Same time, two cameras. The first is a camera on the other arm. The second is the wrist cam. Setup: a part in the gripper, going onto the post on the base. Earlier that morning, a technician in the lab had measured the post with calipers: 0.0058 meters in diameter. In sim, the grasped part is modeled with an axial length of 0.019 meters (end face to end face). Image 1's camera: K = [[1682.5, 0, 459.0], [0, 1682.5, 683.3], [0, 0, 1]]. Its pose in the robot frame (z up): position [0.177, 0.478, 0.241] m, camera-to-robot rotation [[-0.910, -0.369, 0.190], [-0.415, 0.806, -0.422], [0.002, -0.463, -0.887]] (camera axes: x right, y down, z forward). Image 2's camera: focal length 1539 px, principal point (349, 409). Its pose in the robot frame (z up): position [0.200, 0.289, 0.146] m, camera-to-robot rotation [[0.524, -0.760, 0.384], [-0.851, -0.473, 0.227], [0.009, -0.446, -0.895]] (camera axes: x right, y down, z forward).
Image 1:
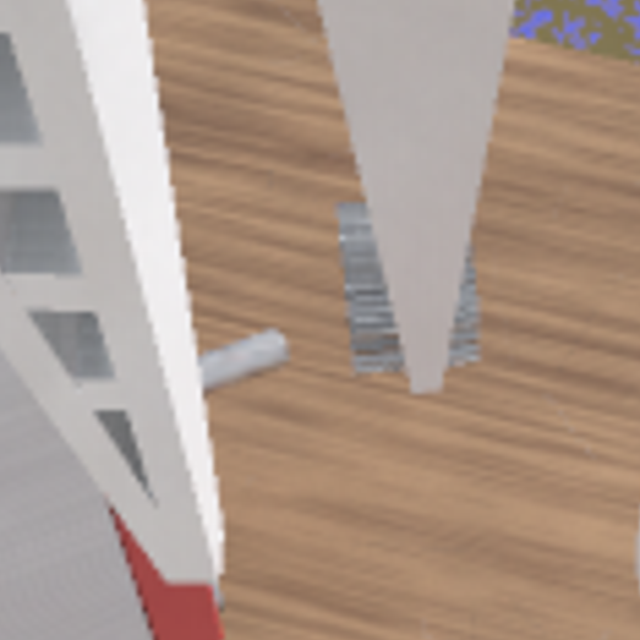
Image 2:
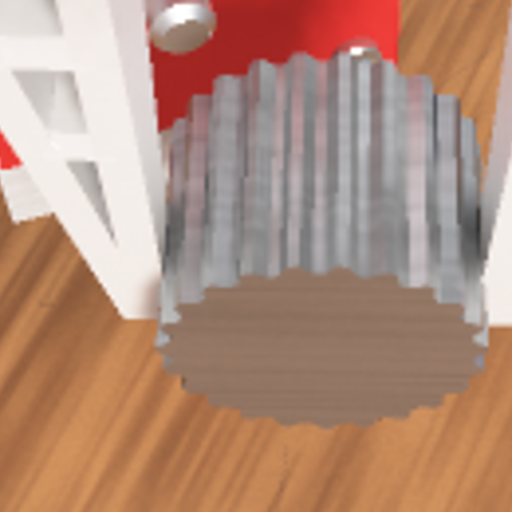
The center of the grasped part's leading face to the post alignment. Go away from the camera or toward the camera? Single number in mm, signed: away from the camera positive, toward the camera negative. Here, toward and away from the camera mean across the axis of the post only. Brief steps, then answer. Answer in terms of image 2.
Image 2: leading end at (326, 154), post at (185, 36)
Image 1: leading end at (345, 290), post at (284, 345)
Let g be the gap along the axis, d the offset away from image 2's camera, and s the offset to the right in image 2
s ≈ 7.6 mm
In image 2 it looks 12.5 mm out along the axis: 0.77 g + 0.64 d - 0.02 s = 12.5
In image 1 it looks 11.6 mm out along the axis: 0.98 g - 0.15 d - 0.08 s = 11.6
Solving: g = 13.1 mm, d = 4.0 mm
Final answer: -4.0

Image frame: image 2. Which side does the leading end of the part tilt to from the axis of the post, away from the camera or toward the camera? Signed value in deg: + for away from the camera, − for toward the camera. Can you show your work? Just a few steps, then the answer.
If it were straight, the part would be seen about 56° from end-on
It's seen about 53° from end-on
Its rear end leans 56 - 53 = 3° toward the camera, so its leading end points away from the camera
Final answer: 3

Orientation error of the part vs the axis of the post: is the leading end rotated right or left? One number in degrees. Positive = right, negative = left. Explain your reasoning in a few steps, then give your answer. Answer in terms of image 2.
Leading end at (326, 154)
10 mm back along its center line: (324, 256)
If it were straight, that would be at (363, 251)
The difference has a component of 38.5 px left
At about 12.52 px/mm, that's 38.5 / 12.52 = 3.1 mm
Its rear end leans asin(3.1 / 10) = 18° that way, so its leading end points right
Final answer: 18
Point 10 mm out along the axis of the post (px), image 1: (346, 323)
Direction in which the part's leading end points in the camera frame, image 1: [-0.99, 0.11, -0.05]
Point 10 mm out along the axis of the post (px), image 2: (218, 129)
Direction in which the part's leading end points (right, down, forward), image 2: [0.01, -0.89, 0.46]
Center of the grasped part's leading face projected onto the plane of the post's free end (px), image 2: (280, 35)
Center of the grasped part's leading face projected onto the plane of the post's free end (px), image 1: (265, 318)

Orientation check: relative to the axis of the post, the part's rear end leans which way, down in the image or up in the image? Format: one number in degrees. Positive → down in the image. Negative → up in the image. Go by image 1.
14

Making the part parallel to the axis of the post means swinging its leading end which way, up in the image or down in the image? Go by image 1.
Down
